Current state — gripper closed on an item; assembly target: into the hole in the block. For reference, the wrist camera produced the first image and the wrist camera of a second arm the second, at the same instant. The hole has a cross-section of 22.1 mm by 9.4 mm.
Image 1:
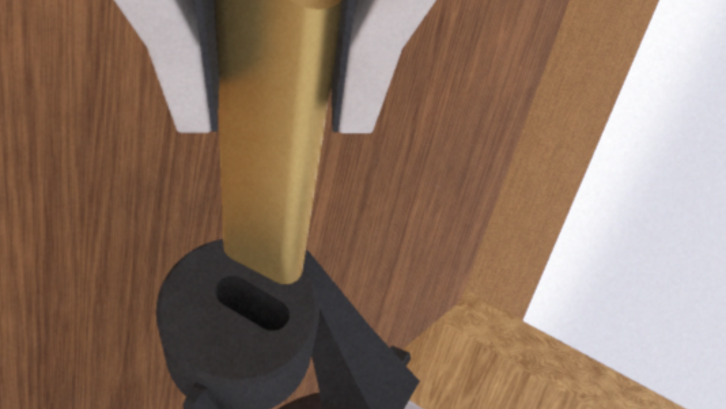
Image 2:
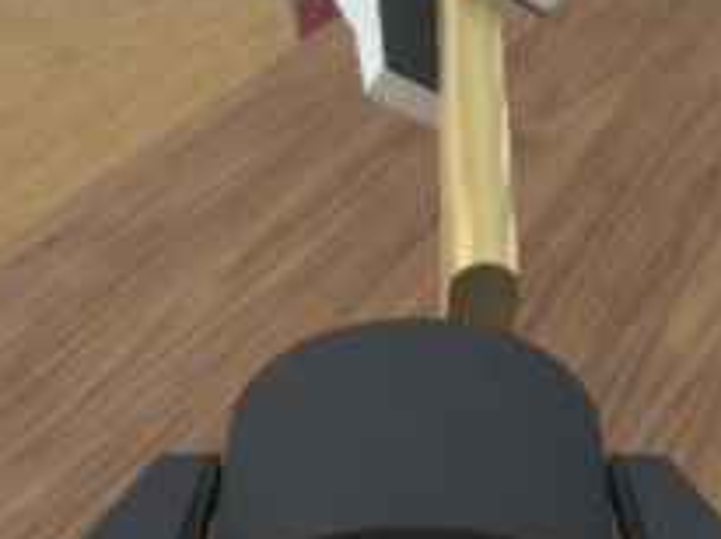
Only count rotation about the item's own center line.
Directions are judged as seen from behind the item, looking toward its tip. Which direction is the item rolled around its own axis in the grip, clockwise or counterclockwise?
Clockwise
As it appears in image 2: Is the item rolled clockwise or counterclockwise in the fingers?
Counterclockwise
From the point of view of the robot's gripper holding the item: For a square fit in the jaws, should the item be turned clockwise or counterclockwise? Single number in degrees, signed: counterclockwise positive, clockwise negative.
30
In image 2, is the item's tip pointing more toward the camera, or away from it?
Toward
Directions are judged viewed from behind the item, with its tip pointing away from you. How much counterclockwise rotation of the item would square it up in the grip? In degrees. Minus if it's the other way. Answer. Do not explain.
30
